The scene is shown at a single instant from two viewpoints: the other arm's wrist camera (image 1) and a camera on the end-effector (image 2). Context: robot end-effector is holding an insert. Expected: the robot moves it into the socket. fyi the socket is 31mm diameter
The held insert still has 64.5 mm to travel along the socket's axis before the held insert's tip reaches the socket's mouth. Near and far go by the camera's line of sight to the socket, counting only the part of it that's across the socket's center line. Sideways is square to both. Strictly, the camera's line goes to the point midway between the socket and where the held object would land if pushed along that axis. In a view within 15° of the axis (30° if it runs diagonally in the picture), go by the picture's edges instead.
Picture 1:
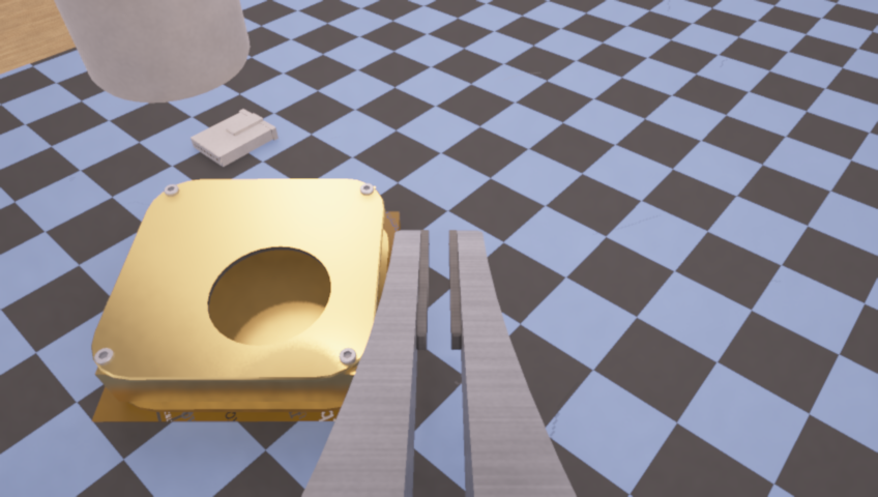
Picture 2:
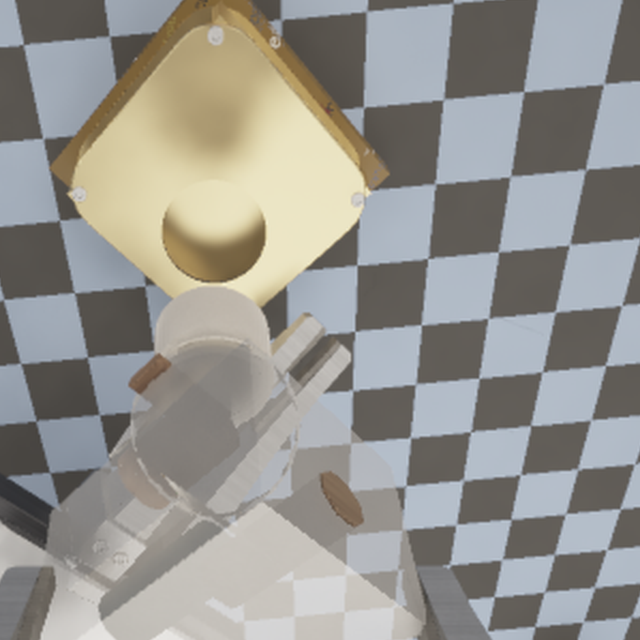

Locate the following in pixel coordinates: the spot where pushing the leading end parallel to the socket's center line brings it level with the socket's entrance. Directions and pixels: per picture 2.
[214, 216]
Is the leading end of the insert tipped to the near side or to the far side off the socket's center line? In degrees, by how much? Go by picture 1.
near side, 0.6 degrees
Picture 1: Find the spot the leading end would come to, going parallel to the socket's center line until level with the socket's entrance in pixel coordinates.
[258, 280]
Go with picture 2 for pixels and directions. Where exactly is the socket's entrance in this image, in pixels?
[214, 234]
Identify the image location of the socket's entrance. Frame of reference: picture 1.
[269, 292]
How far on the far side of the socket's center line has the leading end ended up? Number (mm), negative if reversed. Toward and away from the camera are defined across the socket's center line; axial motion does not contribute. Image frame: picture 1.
5.2
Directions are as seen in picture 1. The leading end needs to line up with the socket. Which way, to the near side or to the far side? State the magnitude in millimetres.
near side, 5.2 mm
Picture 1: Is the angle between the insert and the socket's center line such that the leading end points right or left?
left
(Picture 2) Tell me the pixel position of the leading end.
[211, 336]
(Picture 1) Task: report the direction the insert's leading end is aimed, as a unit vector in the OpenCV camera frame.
[-0.01, 0.66, 0.75]
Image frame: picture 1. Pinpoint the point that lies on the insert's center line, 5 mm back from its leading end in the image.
[164, 33]
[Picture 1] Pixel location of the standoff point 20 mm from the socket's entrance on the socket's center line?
[250, 240]
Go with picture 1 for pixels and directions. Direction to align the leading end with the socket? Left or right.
right
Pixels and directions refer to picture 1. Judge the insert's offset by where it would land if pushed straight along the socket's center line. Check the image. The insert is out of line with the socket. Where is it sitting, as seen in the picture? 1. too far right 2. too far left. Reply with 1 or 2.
2
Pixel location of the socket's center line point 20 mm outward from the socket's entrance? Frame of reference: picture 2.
[213, 267]
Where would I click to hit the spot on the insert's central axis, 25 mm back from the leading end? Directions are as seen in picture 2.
[214, 397]
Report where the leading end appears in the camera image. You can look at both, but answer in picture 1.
[173, 59]
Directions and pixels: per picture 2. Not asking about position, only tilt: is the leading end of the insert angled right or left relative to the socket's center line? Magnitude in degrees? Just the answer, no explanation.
left, 2.0 degrees
